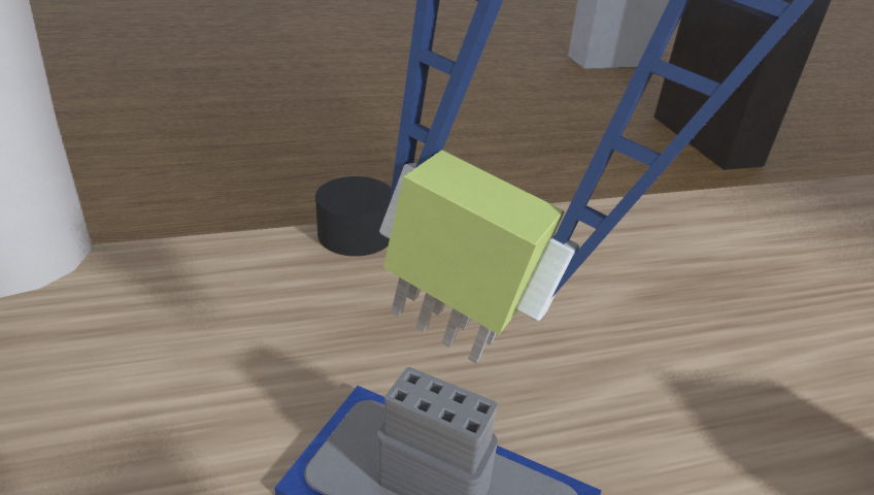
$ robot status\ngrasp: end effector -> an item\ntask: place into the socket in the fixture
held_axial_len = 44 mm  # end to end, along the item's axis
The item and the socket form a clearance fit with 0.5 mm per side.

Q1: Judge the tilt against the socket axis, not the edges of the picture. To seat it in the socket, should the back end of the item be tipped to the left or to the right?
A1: left
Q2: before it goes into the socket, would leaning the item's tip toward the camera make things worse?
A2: no
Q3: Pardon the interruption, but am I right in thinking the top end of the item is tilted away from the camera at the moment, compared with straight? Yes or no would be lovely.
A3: No
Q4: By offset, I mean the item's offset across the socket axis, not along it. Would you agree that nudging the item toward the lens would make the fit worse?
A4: Yes
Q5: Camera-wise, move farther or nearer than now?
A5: Farther
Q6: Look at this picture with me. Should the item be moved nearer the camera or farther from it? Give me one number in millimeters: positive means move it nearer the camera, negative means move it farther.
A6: -4 mm
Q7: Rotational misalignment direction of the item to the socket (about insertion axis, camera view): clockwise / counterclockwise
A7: clockwise
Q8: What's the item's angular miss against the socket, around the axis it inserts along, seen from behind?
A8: 4 degrees clockwise
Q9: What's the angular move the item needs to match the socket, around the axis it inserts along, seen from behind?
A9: 4 degrees counterclockwise
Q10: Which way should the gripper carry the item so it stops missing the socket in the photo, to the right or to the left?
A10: It should carry it to the right.
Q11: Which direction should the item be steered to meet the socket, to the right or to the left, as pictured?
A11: It should be steered to the right.
